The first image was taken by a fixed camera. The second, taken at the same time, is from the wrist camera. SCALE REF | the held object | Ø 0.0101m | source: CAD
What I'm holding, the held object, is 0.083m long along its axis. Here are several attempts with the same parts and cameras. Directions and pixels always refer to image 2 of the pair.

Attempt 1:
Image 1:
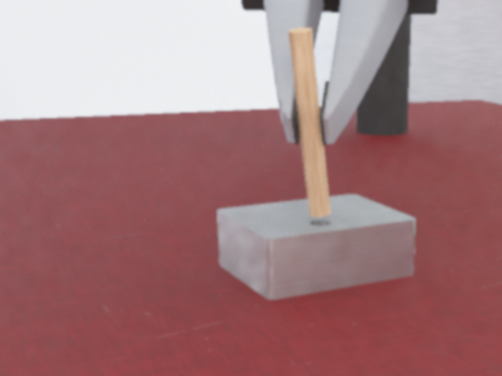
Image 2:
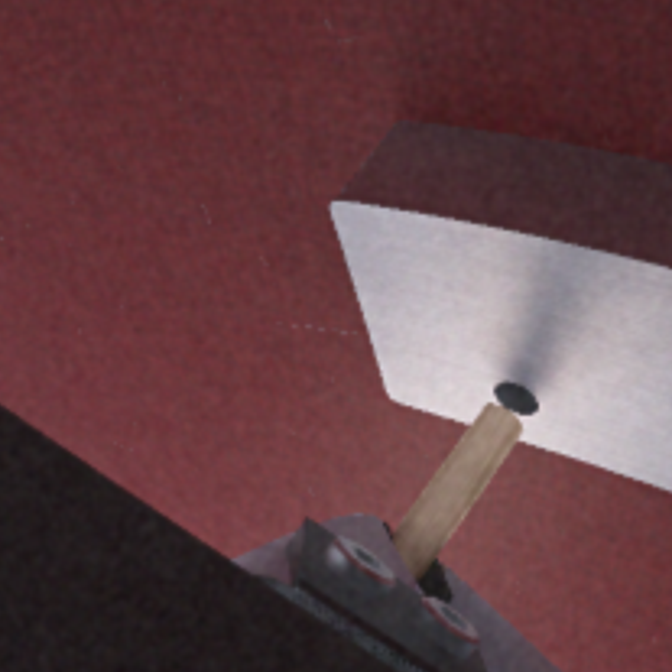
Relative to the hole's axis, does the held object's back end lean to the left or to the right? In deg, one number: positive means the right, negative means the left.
-7

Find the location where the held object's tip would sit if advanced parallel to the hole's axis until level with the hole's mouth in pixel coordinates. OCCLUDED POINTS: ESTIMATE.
[512, 401]

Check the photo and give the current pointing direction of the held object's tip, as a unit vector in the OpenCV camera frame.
[0.61, -0.78, 0.15]

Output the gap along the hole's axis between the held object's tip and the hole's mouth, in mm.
5.2 mm

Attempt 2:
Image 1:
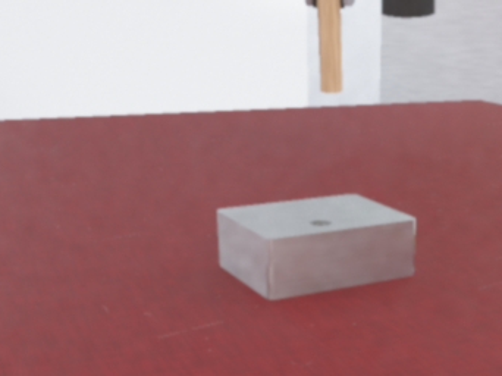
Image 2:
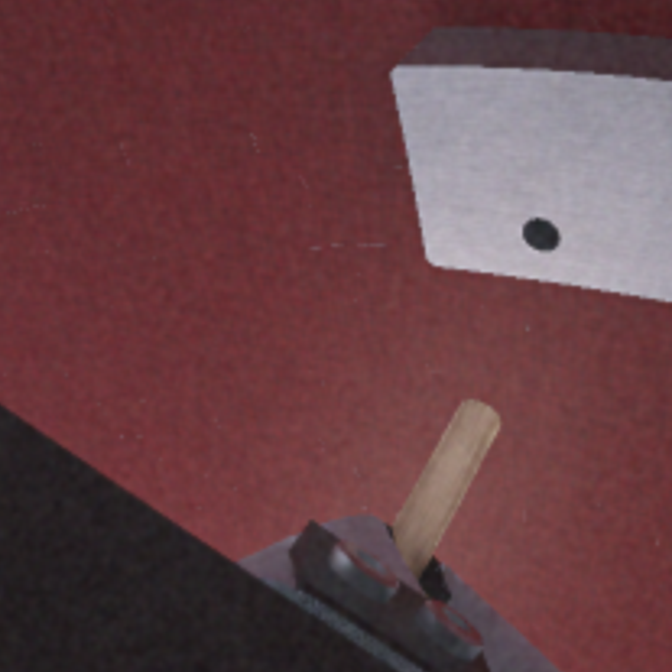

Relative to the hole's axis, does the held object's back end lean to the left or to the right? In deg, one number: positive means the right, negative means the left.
-3

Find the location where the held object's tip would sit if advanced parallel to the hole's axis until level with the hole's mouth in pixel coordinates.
[549, 258]

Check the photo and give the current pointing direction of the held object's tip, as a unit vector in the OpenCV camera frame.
[0.51, -0.80, 0.30]

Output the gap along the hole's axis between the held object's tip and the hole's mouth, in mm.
62.1 mm

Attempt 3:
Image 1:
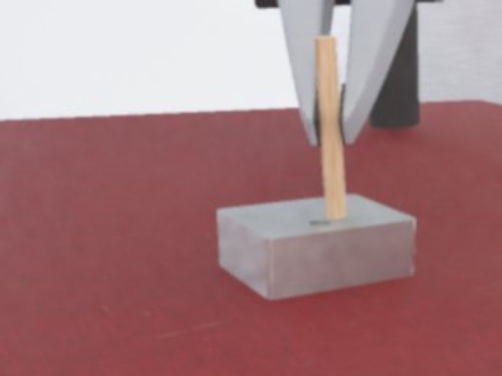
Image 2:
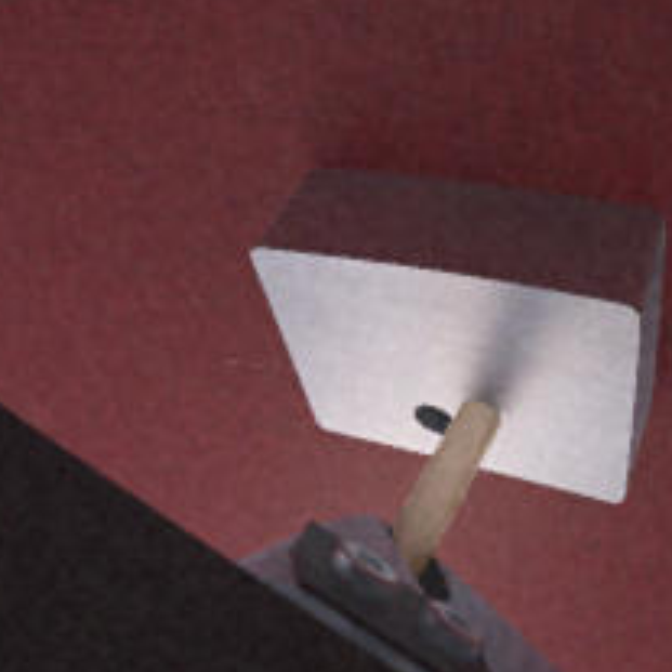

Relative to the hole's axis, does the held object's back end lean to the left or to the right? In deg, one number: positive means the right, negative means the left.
-4

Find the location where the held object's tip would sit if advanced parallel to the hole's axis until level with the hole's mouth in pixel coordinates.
[481, 413]

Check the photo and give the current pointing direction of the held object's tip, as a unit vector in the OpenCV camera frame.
[0.51, -0.80, 0.30]

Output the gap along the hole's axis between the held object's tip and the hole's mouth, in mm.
0.6 mm
